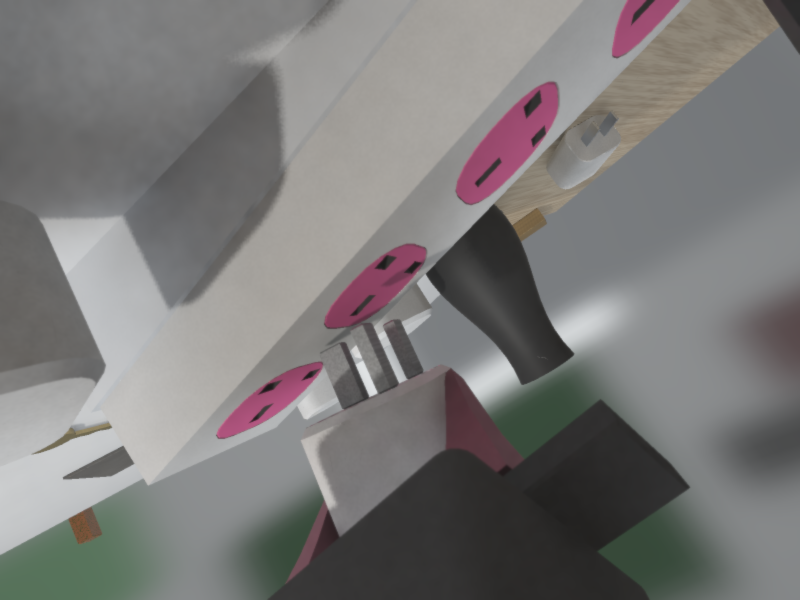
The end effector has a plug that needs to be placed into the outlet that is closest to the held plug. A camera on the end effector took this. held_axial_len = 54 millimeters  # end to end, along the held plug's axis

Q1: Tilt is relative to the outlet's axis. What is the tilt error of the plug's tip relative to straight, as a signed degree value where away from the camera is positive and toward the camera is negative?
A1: -6°
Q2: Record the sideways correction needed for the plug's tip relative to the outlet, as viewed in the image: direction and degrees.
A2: Left, 16°
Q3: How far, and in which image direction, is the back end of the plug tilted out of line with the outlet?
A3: 16° to the left
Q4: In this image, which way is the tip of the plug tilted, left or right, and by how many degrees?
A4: Right, 16 degrees
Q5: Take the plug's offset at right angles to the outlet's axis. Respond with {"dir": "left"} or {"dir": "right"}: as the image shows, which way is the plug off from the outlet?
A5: {"dir": "left"}
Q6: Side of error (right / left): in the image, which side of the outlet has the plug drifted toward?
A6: Left
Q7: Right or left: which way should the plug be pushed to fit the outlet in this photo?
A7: It should be pushed to the right.
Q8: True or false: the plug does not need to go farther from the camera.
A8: True
